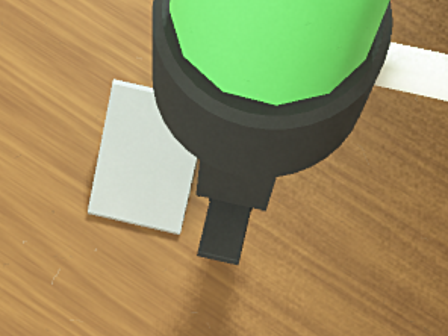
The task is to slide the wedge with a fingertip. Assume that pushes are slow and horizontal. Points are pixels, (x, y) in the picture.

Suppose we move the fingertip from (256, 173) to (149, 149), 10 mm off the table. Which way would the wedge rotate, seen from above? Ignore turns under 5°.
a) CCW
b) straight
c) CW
b
